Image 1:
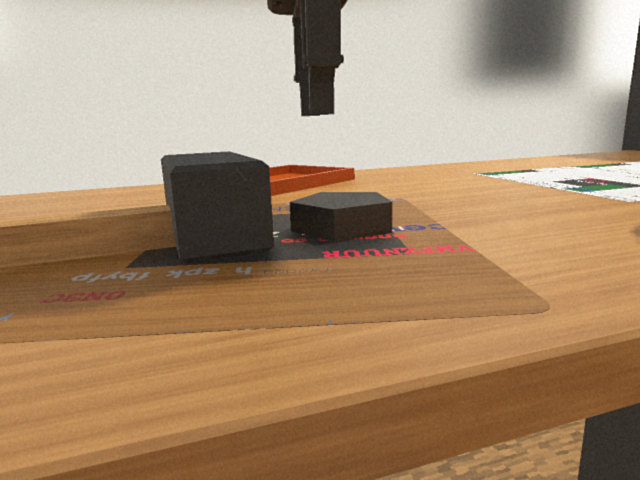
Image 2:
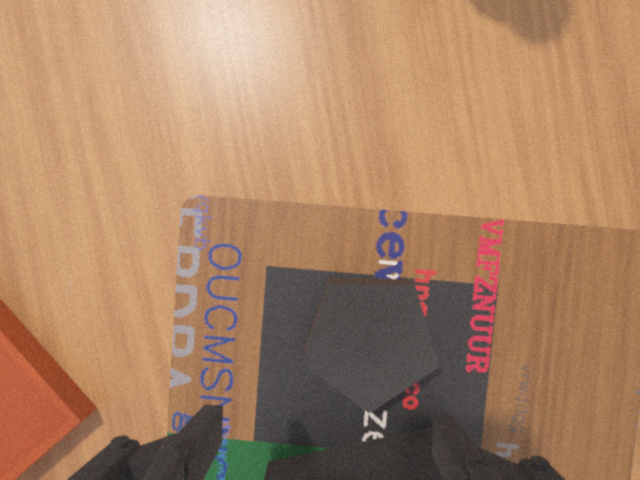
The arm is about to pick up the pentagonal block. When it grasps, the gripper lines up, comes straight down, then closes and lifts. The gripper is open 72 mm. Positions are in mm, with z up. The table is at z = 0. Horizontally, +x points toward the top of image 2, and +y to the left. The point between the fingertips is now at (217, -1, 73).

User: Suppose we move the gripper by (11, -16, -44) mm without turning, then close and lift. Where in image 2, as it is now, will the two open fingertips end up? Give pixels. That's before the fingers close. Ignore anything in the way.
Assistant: (284, 349) and (442, 356)

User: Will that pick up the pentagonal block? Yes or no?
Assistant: No
